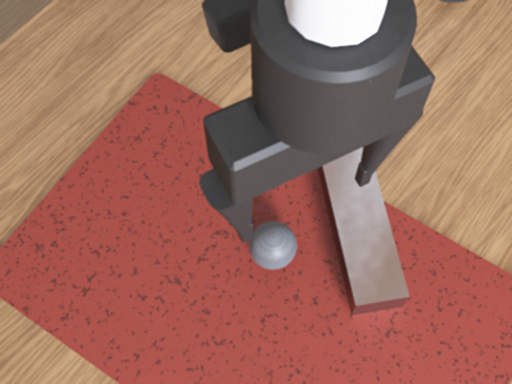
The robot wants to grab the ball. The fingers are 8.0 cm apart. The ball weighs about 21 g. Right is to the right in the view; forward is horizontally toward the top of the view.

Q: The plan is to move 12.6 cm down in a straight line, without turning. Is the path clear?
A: No.
